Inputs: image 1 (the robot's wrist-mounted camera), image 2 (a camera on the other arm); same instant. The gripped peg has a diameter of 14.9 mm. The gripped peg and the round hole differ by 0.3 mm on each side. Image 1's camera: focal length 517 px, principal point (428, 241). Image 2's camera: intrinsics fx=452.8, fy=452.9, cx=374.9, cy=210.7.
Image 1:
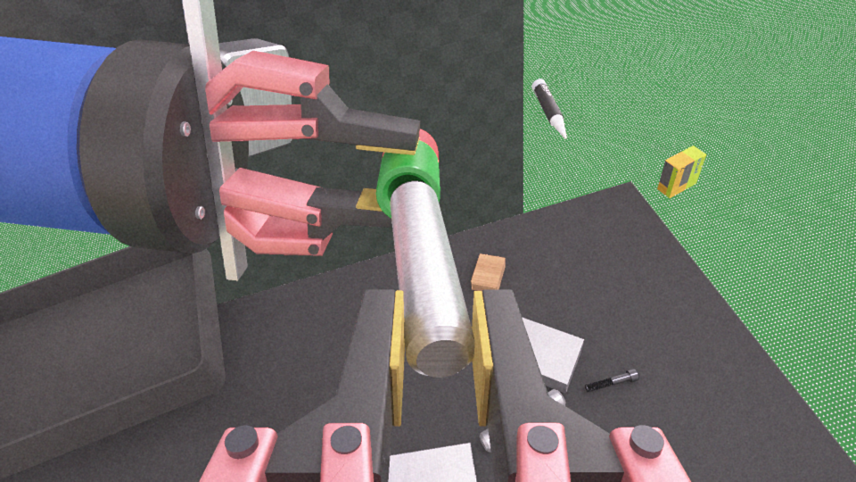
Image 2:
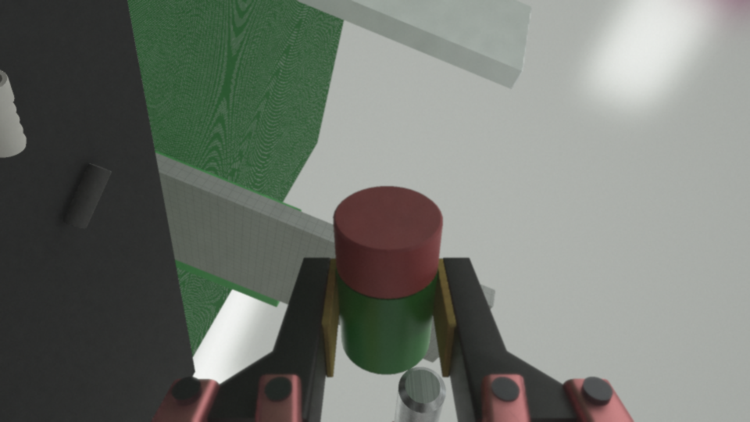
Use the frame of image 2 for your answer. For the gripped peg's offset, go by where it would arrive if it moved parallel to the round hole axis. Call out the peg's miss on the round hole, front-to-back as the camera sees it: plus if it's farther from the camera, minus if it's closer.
+3 mm

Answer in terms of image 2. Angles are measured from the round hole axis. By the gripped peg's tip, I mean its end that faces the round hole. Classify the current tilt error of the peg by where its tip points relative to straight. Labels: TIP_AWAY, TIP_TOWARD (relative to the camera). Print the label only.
TIP_TOWARD

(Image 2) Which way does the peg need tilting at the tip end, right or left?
Left

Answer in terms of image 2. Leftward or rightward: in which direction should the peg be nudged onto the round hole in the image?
Leftward

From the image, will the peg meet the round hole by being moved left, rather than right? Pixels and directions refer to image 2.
Yes
